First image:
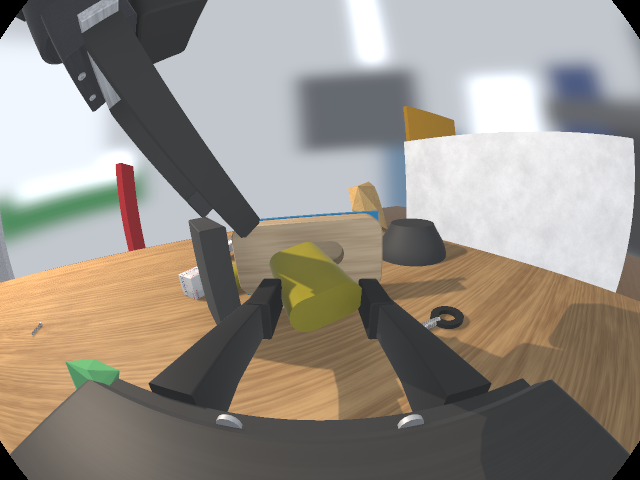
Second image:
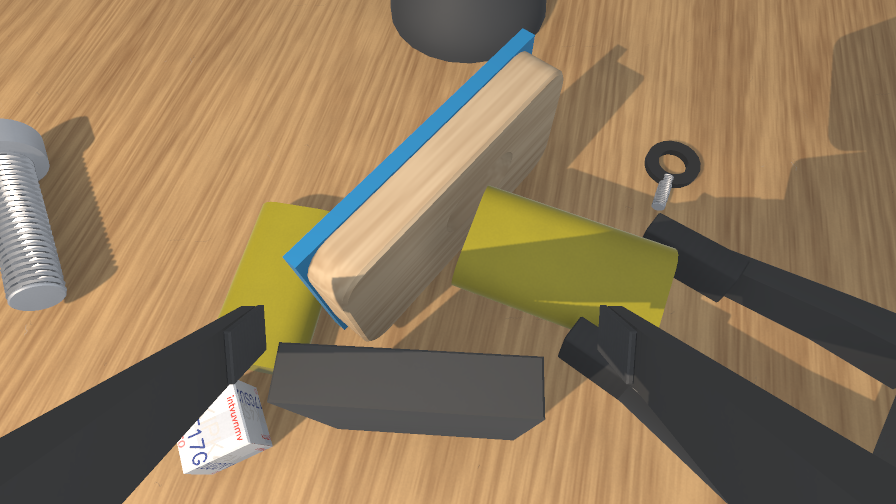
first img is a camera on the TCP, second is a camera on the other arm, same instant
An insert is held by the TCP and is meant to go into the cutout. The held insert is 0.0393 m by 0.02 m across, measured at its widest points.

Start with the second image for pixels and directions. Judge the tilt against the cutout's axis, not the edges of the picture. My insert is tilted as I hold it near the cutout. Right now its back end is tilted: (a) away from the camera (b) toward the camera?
a
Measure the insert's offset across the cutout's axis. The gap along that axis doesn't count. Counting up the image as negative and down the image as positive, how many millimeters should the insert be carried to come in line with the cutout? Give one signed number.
-15 mm
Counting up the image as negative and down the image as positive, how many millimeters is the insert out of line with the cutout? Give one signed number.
+15 mm
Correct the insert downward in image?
No
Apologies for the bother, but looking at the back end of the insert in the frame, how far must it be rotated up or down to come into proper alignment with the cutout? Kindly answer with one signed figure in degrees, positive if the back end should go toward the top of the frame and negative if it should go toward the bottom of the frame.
-15.9°
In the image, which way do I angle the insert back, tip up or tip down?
Tip up
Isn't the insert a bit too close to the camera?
Yes
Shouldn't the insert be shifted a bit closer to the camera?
No
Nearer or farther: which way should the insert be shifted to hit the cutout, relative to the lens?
Farther
